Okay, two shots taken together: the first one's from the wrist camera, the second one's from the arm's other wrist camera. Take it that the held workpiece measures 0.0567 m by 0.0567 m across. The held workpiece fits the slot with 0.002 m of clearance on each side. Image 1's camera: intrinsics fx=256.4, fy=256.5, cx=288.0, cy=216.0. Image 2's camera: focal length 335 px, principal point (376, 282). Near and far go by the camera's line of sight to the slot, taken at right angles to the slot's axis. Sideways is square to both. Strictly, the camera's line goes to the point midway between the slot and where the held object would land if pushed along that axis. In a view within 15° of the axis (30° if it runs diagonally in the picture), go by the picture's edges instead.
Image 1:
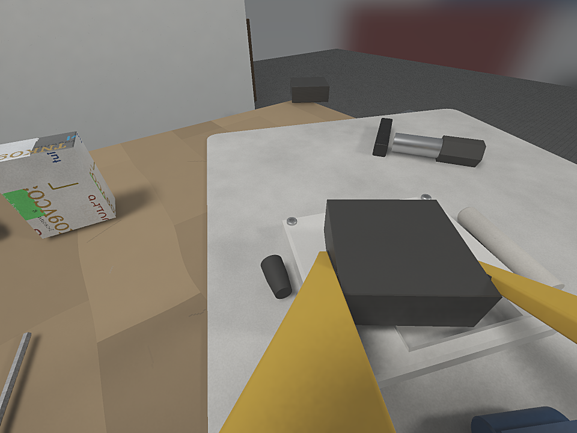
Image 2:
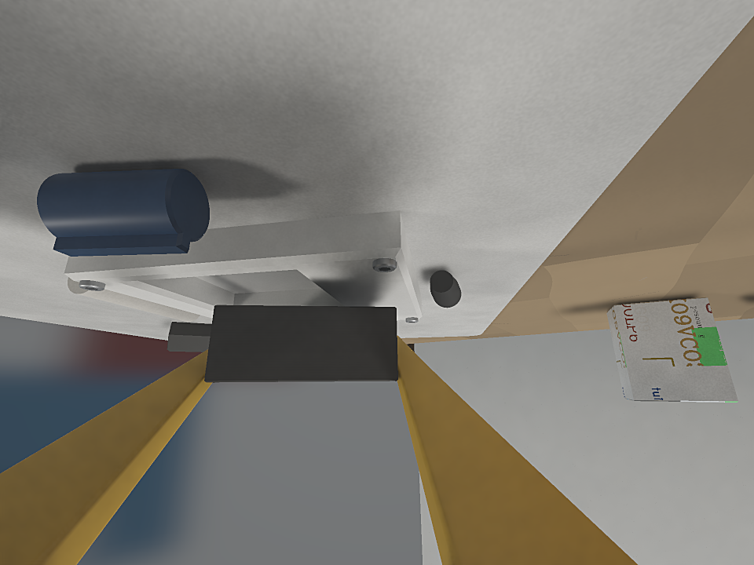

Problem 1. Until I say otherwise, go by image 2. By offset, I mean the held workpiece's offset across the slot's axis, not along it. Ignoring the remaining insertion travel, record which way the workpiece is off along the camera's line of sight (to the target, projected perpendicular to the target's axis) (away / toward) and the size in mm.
Toward, 9.9 mm
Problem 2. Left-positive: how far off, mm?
-24.2 mm
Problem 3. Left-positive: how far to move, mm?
24.2 mm
